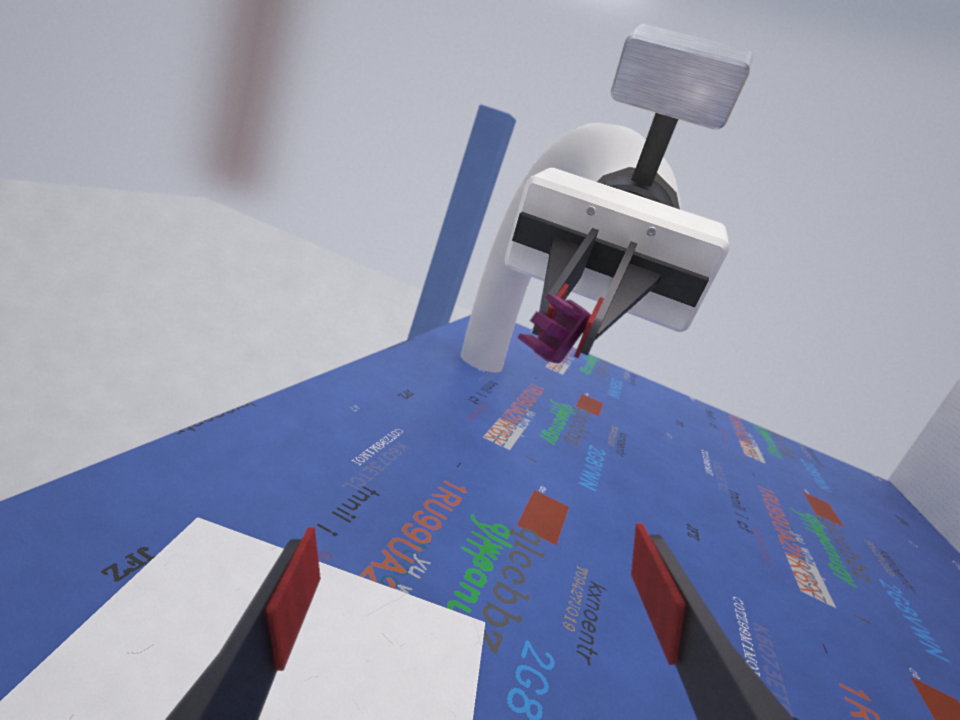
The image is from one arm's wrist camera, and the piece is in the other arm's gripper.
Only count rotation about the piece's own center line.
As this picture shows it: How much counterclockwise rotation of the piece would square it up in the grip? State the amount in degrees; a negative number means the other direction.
14
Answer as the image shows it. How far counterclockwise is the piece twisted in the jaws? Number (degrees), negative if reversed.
-14
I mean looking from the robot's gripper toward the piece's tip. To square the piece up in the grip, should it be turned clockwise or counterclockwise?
clockwise
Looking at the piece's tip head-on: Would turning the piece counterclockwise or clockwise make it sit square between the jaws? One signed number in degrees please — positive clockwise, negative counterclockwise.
-14
